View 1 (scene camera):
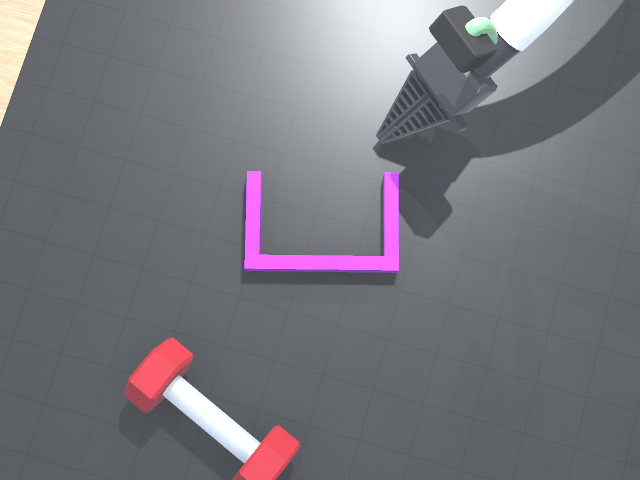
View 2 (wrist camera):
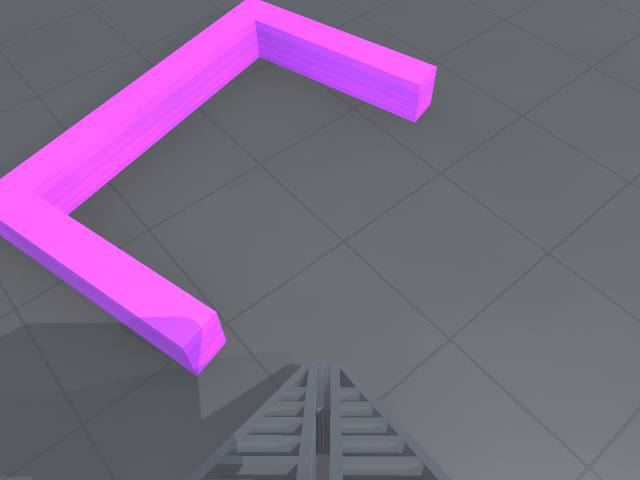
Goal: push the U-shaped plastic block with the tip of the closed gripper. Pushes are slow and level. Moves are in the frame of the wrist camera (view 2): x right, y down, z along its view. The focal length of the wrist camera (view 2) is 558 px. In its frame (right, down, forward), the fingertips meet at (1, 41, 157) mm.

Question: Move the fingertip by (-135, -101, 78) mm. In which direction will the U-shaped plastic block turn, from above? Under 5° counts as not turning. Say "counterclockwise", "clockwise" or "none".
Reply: clockwise
